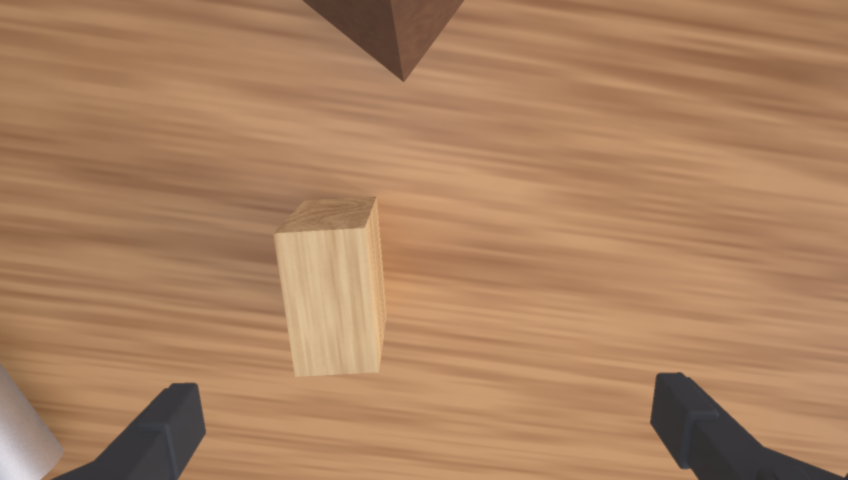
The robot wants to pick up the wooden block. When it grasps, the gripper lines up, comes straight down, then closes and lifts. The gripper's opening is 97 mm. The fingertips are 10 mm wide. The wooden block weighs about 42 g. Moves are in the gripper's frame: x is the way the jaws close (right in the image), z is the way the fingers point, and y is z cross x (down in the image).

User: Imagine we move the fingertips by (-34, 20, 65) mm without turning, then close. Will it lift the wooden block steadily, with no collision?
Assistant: Yes

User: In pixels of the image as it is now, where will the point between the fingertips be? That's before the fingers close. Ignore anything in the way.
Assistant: (329, 342)
